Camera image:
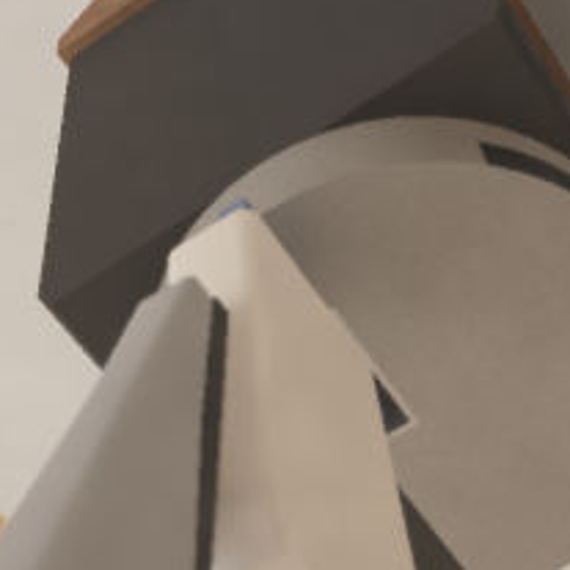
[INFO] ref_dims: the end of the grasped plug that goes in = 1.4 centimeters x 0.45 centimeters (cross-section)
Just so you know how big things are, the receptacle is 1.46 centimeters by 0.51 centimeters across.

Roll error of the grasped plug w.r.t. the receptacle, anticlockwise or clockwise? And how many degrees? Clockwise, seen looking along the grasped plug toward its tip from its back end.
1° clockwise
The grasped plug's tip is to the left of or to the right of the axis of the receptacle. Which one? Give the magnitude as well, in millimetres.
6 mm left
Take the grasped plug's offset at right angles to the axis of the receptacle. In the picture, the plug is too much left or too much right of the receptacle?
Too much left
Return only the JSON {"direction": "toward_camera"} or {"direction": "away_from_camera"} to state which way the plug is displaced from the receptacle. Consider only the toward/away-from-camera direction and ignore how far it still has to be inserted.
{"direction": "toward_camera"}
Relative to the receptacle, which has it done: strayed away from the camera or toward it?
toward
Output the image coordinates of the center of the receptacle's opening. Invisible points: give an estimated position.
(349,382)
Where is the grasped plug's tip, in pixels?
(266,265)
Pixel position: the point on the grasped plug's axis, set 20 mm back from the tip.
(280,382)
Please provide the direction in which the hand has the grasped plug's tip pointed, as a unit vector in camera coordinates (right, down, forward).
[-0.04, -0.52, 0.86]
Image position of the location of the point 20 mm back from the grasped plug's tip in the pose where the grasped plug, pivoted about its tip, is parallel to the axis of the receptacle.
(280,382)
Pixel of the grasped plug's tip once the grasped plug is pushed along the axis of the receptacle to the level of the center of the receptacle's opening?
(264,256)
